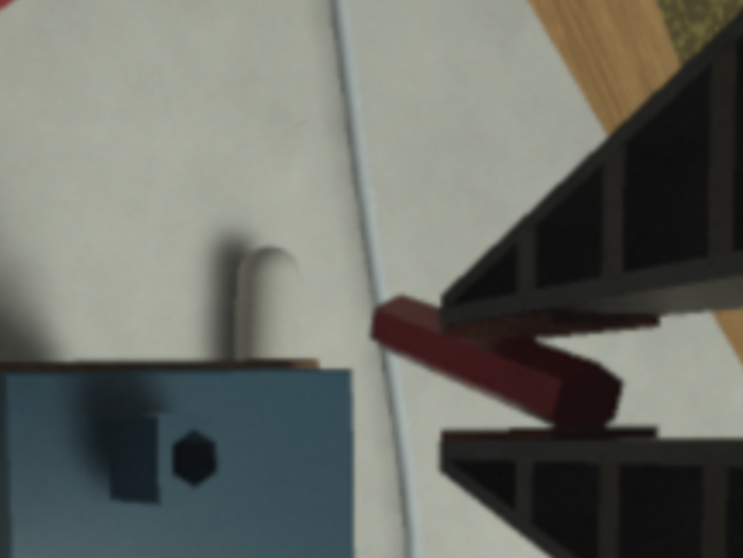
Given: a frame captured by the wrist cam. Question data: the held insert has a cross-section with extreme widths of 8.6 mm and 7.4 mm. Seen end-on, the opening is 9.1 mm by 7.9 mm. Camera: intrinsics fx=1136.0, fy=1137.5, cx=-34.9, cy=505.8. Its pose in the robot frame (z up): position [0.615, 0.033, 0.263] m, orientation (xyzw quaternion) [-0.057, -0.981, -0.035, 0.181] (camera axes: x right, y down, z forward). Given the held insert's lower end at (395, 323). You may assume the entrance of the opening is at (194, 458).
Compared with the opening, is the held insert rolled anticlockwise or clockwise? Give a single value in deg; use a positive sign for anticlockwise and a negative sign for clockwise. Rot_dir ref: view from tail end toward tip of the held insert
-1
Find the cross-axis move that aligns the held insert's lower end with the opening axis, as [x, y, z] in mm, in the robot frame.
[21.9, 17.3, 0.0]
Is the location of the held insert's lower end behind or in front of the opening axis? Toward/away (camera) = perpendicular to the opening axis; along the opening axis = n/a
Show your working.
Tip at (395, 323), opening at (194, 458)
Gap along the axis ≈ 20.9 mm
Pushed straight in, it lands at (303, 336)
Its miss has a component of 113.9 px away from the viewer
Scale that way ≈ 5.33 px/mm
Offset = 113.9 / 5.33 = 21.4 mm
Answer: behind
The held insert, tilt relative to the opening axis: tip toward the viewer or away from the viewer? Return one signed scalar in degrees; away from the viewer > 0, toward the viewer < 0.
16
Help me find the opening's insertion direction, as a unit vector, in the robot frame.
[0.00, 0.00, -1.00]
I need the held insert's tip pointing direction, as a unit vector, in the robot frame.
[-0.27, -0.26, -0.93]
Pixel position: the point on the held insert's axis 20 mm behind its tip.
(468, 352)
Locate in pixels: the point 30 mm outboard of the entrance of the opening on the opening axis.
(320, 460)
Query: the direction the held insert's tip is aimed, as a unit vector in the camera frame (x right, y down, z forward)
[-0.11, -0.34, 0.94]
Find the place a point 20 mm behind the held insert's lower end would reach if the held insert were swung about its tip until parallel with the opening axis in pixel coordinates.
(507, 307)
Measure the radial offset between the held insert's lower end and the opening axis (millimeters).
27.9 mm
